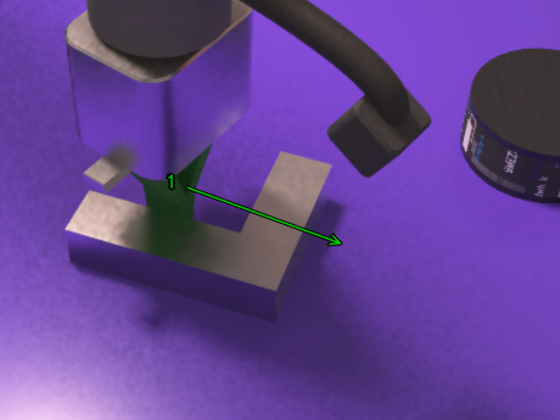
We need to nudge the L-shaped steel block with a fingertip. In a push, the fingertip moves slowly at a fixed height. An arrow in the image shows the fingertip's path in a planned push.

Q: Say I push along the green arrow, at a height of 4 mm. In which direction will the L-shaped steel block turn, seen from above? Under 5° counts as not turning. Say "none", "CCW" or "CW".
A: CW
